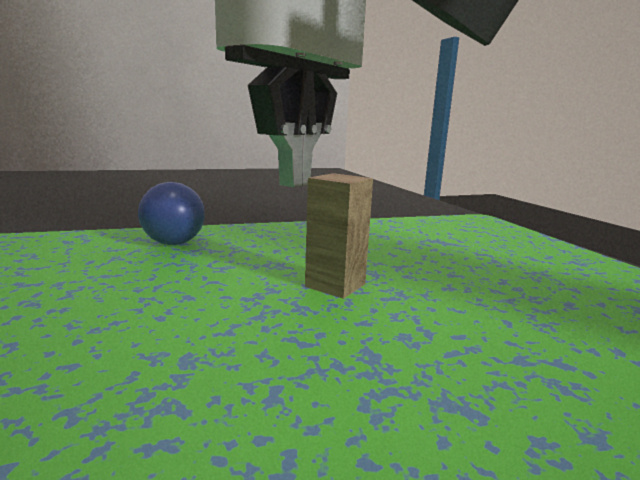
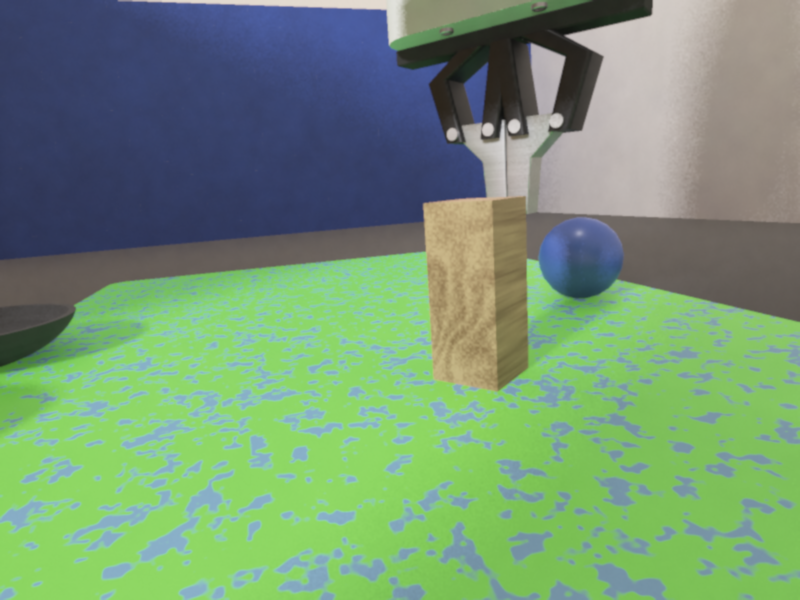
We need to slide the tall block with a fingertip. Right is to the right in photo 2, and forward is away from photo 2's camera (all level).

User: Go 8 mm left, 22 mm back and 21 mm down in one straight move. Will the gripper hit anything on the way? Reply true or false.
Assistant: true
